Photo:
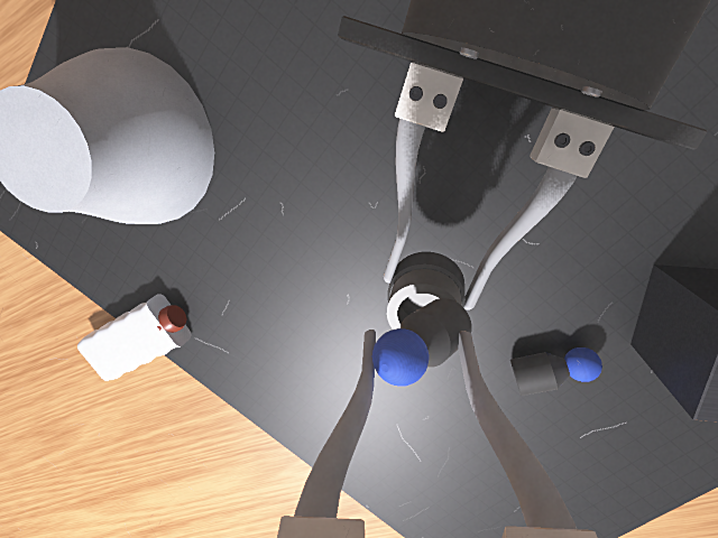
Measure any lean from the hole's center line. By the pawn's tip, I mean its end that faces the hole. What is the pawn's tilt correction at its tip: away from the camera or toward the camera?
The tip needs 12.9° toward the camera.
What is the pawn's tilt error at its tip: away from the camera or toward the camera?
The tip is off by 12.9° away from the camera.
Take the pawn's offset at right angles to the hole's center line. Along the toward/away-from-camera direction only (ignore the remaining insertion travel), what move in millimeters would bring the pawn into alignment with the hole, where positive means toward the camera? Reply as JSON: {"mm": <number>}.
{"mm": -1}
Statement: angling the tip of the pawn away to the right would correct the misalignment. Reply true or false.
false
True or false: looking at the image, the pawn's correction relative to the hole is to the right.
False
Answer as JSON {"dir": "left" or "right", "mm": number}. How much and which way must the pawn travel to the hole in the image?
{"dir": "left", "mm": 9}
